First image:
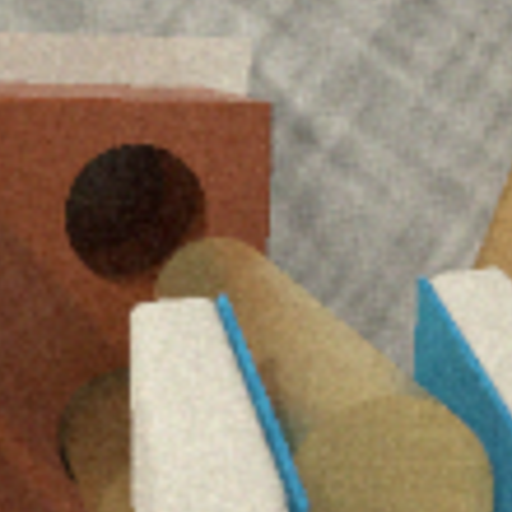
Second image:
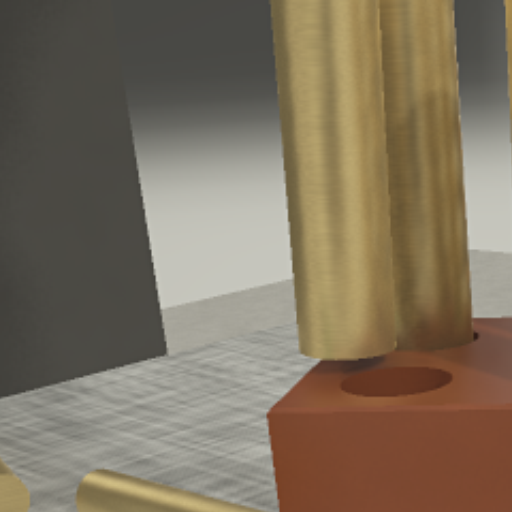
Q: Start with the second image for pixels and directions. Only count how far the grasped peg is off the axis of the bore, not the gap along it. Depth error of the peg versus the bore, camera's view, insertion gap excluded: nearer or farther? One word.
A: farther
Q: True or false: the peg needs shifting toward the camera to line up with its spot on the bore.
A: True
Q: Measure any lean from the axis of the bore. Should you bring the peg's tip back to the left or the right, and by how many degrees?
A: The right, 2°
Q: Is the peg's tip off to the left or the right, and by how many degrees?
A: The left, 2°
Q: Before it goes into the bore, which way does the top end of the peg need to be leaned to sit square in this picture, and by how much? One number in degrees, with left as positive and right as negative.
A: 2°
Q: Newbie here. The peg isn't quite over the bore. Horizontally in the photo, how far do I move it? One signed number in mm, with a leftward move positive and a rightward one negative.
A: -7 mm
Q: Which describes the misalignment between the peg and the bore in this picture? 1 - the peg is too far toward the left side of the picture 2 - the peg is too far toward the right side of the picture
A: 1
